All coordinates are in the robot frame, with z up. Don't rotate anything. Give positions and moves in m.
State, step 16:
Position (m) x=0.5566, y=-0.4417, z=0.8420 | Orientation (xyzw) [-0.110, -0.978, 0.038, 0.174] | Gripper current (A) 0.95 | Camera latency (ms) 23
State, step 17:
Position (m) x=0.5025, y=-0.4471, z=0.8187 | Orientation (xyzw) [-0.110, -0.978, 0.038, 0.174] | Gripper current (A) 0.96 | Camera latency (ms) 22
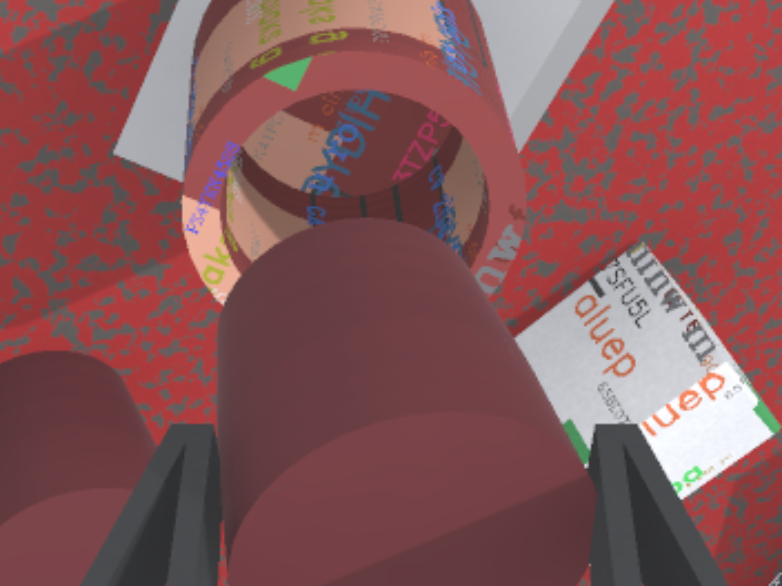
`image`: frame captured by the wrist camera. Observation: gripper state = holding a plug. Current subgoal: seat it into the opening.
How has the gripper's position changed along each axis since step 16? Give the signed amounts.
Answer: x=-0.0541, y=-0.0054, z=-0.0233

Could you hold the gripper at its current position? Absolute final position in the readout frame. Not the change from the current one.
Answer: x=0.5025, y=-0.4471, z=0.8187
